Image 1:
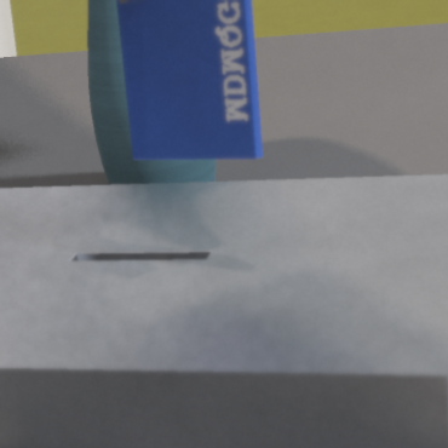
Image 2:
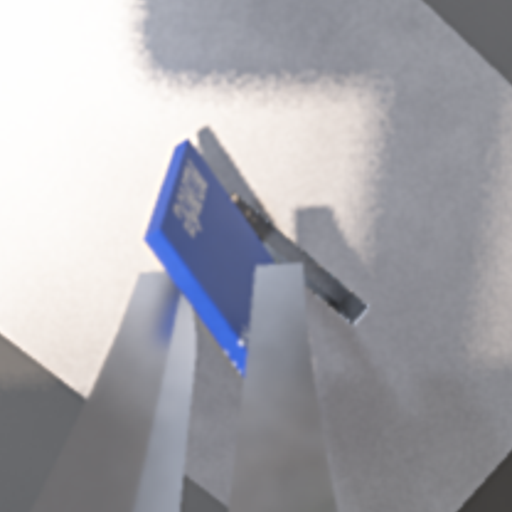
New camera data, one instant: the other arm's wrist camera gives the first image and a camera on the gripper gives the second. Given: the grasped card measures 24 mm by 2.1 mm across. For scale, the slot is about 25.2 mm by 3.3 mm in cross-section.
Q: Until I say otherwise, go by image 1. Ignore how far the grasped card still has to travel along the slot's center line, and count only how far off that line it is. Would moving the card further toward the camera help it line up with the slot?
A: No
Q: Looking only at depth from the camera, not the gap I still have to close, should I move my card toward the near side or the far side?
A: Toward the far side.
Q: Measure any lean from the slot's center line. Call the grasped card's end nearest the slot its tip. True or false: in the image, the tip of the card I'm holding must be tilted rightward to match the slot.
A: True
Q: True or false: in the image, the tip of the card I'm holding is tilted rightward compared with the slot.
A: False
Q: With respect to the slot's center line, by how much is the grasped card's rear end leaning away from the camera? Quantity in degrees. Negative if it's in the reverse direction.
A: 13
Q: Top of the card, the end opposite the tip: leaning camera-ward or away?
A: Away
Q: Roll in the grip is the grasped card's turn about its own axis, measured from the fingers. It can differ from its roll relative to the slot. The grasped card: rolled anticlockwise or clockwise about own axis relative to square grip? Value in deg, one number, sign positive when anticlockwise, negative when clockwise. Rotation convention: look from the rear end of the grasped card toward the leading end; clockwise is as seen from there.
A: 29
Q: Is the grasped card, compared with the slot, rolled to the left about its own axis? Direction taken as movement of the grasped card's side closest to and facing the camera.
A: Yes
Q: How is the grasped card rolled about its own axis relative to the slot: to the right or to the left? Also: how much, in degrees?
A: 15 degrees left
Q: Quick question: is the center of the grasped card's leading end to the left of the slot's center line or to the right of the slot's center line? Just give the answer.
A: Right
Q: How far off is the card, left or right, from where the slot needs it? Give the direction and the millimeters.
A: 12.3 mm right
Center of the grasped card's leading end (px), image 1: [196, 158]
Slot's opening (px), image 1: [139, 255]
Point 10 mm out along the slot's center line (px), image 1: [129, 202]
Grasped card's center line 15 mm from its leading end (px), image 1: [187, 63]
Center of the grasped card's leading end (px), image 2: [235, 218]
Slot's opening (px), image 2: [294, 260]
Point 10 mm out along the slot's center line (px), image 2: [304, 276]
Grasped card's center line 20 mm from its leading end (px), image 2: [224, 280]
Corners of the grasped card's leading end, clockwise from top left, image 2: [174, 145], [188, 136], [294, 289], [280, 297]
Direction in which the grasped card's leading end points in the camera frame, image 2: [-0.02, -0.41, 0.91]
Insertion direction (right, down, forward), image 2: [-0.17, -0.24, 0.96]
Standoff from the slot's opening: 17.6 mm
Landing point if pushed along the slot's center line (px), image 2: [225, 195]
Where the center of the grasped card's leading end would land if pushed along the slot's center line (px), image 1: [211, 256]
